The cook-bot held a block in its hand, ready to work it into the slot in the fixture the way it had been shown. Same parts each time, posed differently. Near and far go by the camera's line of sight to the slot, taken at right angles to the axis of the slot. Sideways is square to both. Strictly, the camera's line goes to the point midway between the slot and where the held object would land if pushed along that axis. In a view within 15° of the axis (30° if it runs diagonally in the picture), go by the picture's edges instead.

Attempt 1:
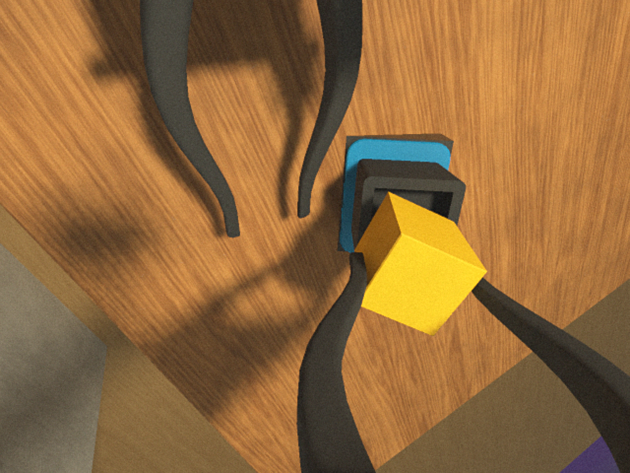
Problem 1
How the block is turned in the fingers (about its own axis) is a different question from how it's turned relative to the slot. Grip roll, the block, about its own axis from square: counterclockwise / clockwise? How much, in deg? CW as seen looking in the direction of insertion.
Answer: 21 degrees clockwise
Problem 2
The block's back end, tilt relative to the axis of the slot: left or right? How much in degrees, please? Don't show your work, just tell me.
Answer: 3 degrees left
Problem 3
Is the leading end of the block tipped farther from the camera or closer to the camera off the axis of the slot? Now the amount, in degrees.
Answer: 1 degree closer
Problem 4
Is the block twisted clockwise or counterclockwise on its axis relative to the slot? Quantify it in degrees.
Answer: 21 degrees clockwise

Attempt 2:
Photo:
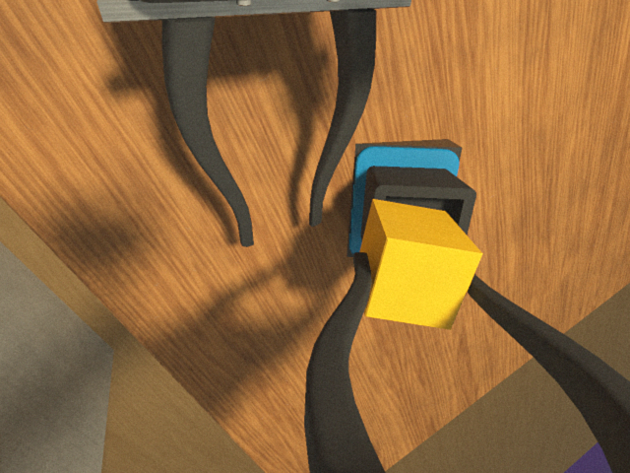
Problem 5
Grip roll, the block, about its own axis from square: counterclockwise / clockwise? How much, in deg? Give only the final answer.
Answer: 7 degrees clockwise
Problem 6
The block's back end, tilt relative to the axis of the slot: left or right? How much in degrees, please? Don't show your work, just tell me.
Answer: 0 degrees
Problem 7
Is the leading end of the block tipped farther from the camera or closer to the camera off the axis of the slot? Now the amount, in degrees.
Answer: 0 degrees
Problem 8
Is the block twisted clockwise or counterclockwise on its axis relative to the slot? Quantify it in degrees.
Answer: 7 degrees clockwise

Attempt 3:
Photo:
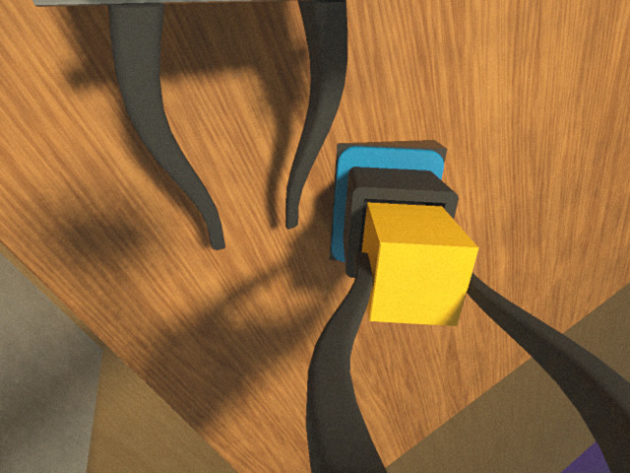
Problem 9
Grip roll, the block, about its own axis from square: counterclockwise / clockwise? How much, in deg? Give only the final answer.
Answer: 0 degrees
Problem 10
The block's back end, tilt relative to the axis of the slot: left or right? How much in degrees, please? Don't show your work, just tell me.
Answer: 0 degrees
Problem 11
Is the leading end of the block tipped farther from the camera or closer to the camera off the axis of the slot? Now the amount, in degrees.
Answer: 0 degrees
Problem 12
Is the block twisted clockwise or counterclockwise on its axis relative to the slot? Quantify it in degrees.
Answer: 0 degrees

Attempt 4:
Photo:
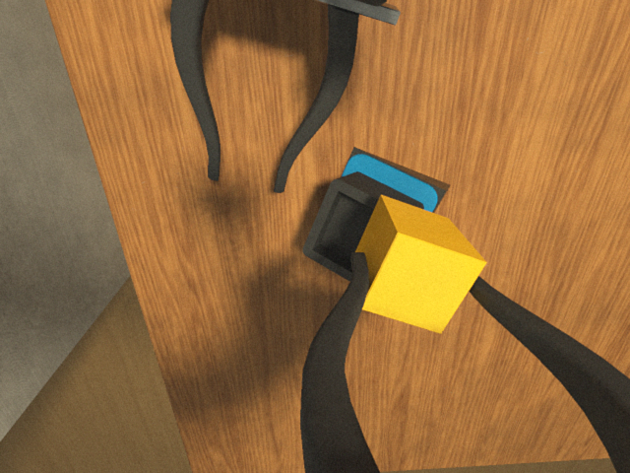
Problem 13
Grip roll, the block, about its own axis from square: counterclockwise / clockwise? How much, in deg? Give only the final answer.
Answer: 16 degrees clockwise
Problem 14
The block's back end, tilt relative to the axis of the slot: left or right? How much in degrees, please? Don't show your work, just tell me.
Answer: 20 degrees right
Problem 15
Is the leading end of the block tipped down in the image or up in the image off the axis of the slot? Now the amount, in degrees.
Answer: 8 degrees up
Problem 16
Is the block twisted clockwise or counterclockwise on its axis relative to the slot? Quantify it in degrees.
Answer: 3 degrees counterclockwise
